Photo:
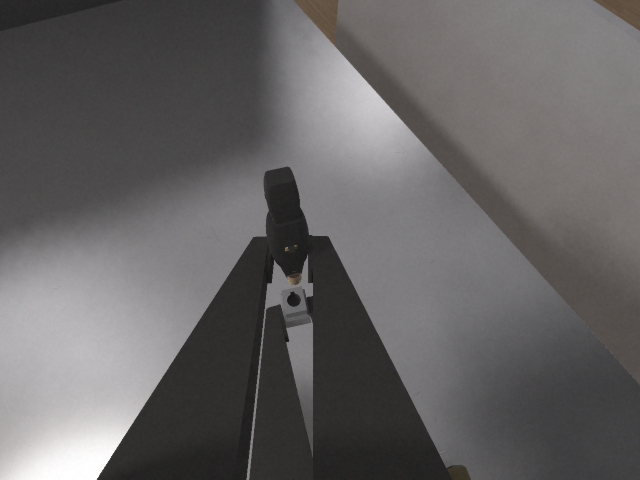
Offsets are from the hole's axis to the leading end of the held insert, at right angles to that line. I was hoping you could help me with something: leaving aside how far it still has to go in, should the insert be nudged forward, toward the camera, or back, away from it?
forward
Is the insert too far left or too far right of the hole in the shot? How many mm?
Right, 1.9 mm
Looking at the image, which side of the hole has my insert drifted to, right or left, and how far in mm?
Right, 1.9 mm
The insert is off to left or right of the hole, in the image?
Right
